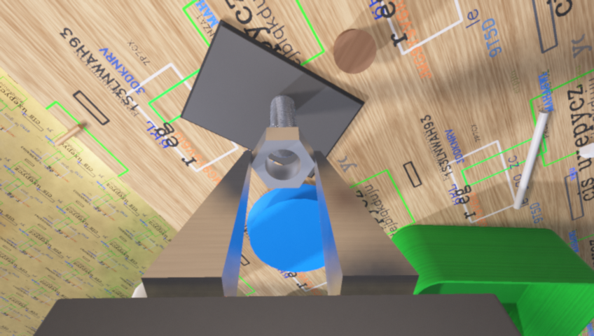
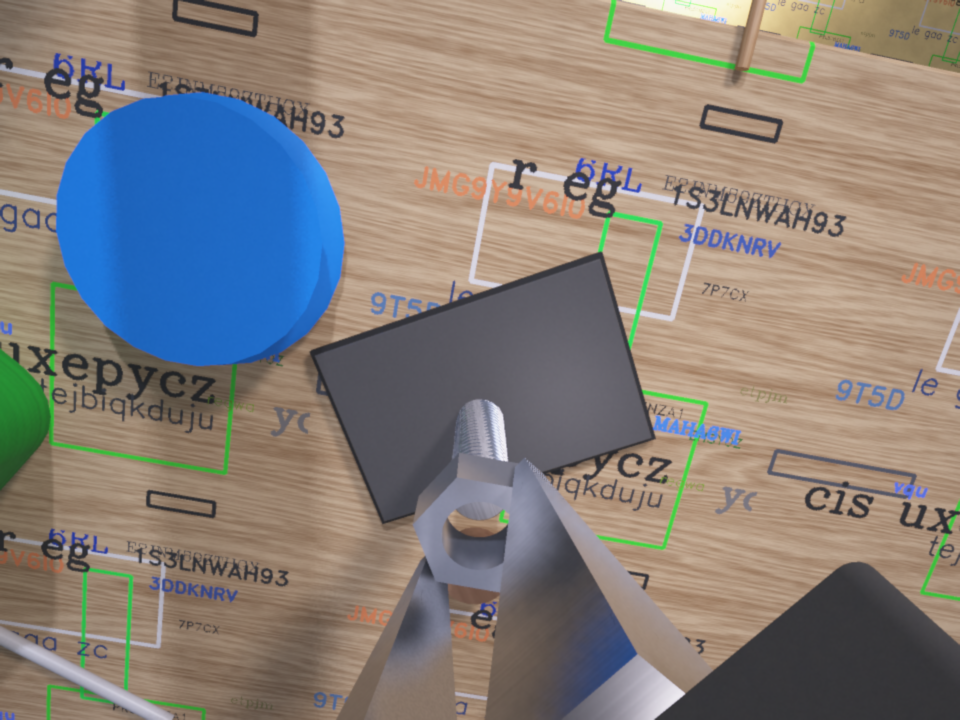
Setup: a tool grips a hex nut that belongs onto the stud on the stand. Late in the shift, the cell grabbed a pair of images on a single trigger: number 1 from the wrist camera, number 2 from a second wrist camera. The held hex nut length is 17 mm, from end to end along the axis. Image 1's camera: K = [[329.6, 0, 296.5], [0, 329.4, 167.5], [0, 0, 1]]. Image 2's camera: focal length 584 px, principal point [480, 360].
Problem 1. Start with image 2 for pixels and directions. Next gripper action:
It's lined up and straight, so guide it straight on.
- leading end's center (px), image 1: [283, 150]
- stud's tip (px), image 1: [283, 144]
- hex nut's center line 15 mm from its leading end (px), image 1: [283, 163]
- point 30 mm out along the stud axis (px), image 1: [283, 170]
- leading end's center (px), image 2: [479, 506]
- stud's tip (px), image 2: [479, 493]
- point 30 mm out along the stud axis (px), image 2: [479, 546]
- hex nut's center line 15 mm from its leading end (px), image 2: [479, 532]
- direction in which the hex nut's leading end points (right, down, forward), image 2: [0.00, -0.24, 0.97]
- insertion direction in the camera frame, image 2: [0.00, -0.24, 0.97]
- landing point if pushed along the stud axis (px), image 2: [479, 494]
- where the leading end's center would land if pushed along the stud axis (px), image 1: [283, 144]
